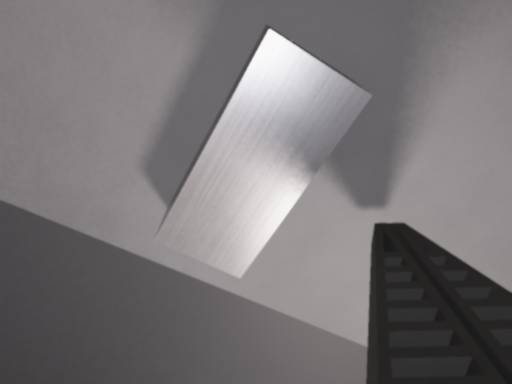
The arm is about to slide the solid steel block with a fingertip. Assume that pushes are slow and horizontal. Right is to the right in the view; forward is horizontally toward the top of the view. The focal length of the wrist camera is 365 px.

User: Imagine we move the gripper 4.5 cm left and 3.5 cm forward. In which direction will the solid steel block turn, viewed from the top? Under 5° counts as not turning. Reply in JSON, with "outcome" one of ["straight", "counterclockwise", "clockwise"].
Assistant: {"outcome": "counterclockwise"}
